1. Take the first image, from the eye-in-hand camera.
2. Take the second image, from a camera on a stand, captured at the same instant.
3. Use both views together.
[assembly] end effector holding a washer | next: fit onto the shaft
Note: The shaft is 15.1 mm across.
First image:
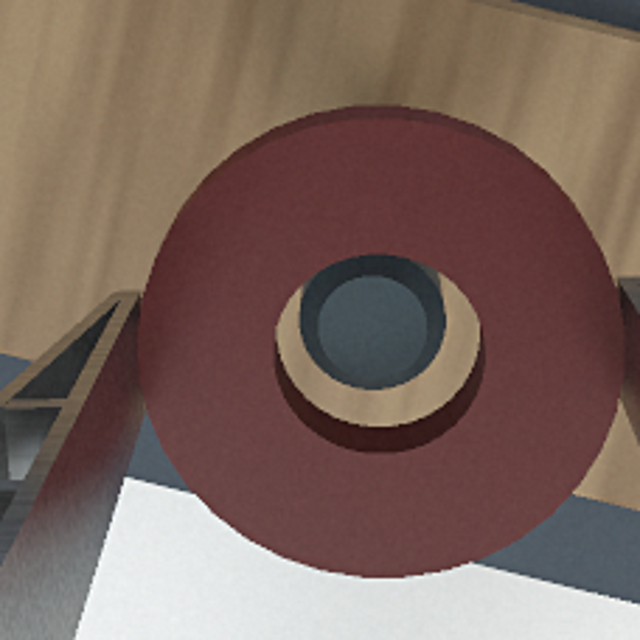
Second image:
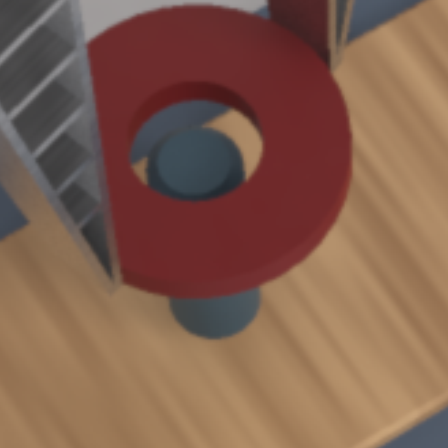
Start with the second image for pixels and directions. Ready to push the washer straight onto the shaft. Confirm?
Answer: Yes. It's lined up and straight, so slide it straight on.
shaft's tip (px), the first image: (372, 328)
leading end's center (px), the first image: (377, 331)
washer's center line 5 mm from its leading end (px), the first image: (378, 351)
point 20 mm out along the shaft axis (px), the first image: (375, 413)
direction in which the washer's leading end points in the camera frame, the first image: [0.06, -0.18, 0.98]
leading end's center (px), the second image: (197, 160)
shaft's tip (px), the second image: (193, 162)
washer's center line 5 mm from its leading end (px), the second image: (195, 144)
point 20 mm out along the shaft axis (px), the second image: (183, 96)
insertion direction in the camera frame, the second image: [-0.03, 0.33, 0.94]
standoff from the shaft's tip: 0 mm
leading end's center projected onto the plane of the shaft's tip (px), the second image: (197, 161)
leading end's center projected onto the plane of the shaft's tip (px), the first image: (377, 330)
